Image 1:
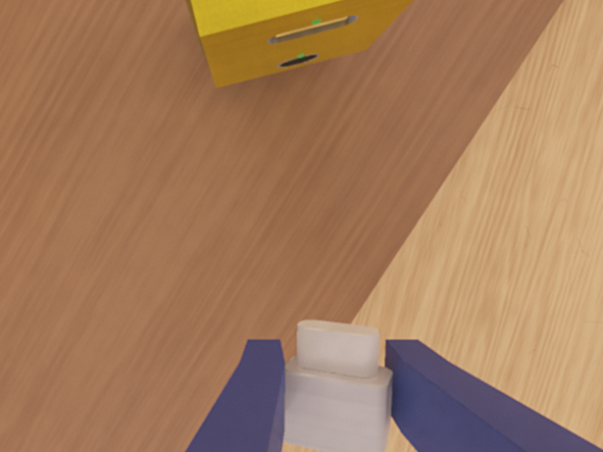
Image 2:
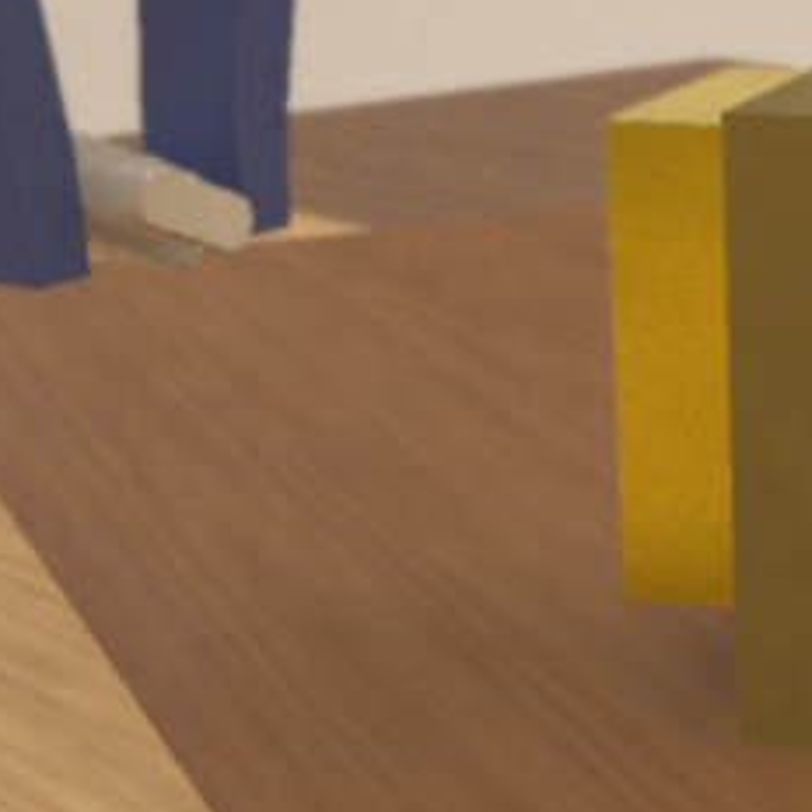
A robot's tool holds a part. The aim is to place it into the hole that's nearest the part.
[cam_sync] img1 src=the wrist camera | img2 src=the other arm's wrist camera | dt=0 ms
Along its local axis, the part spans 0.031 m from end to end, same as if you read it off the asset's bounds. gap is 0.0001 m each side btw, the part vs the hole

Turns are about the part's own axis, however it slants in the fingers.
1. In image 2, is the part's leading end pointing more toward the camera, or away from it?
toward
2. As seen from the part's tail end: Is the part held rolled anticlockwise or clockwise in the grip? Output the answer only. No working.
anticlockwise
